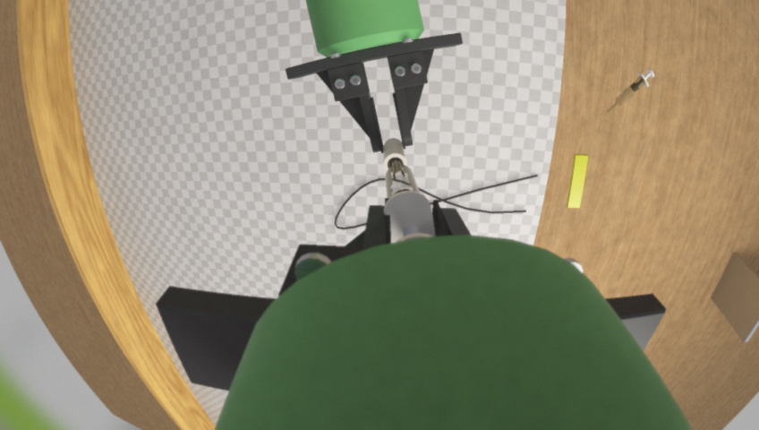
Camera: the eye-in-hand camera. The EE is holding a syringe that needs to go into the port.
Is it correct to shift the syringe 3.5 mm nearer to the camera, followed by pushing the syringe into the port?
No. That move goes the wrong way. Shift the syringe 3.5 mm further from the camera. Then slide it straight in.

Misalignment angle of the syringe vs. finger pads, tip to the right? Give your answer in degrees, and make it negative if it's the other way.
-1
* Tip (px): (396, 164)
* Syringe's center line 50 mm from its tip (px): (405, 206)
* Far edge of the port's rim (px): (396, 172)
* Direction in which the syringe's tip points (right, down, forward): [-0.01, -0.38, 0.92]
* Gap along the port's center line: 11.0 mm
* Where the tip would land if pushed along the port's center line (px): (395, 157)
